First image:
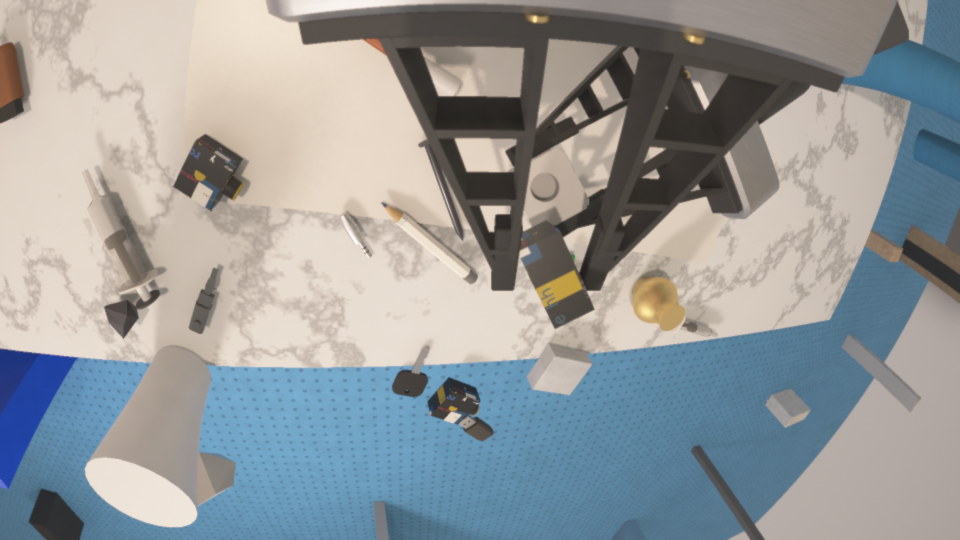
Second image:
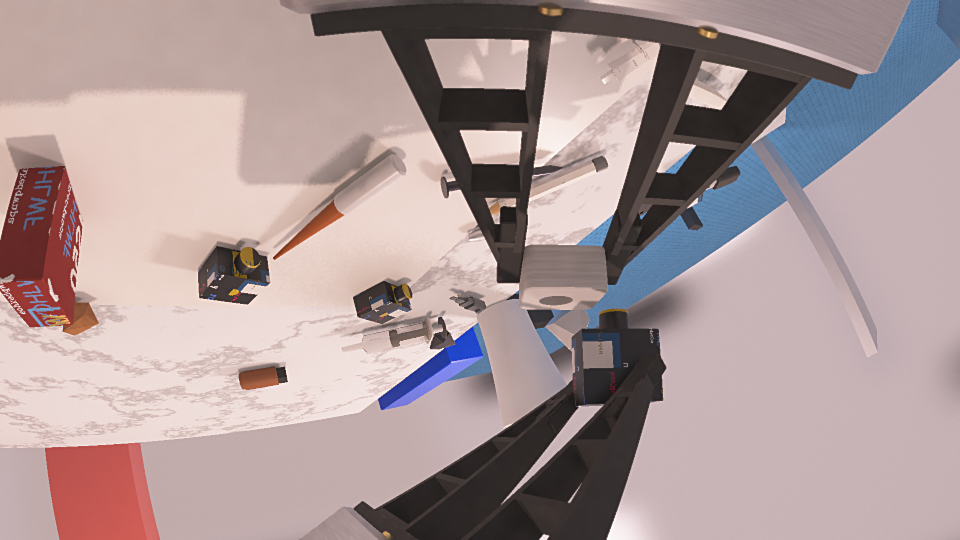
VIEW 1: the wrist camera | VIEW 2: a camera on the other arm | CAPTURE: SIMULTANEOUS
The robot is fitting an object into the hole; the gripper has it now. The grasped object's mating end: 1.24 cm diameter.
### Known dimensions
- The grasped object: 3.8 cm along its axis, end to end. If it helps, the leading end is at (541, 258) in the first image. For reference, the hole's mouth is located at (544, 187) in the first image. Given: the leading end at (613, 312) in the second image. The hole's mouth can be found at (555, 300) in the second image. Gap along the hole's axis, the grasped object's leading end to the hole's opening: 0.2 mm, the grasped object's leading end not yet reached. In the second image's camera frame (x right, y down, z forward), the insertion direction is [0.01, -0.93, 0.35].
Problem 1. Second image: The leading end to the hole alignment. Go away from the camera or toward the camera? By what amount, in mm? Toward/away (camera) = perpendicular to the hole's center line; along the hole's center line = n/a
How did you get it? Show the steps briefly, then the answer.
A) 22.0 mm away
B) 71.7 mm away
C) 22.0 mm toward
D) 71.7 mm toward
Leading end at (613, 312), hole at (555, 300)
Gap along the axis ≈ 0.2 mm
Pushed straight in, it lands at (613, 311)
Its miss has a component of 14.5 px away from the camera
Scale that way ≈ 0.66 px/mm
Offset = 14.5 / 0.66 = 22.0 mm
=> C
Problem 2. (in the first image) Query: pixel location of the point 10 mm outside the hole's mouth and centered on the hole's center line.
(548, 188)
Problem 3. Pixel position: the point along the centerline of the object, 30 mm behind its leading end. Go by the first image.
(553, 276)
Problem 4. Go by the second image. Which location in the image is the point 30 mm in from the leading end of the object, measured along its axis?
(617, 384)
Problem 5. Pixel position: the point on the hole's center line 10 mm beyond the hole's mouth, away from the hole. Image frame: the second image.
(556, 327)
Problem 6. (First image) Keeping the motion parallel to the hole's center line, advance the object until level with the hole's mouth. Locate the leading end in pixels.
(541, 258)
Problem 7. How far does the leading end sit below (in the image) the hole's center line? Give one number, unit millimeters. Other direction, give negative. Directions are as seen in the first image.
31.3
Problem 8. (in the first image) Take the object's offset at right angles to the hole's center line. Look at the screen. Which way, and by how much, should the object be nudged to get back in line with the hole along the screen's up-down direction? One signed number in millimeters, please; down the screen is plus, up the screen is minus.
-31.3 mm
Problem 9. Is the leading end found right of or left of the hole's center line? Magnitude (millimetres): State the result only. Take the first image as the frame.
left, 0.9 mm
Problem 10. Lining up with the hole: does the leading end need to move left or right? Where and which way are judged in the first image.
right
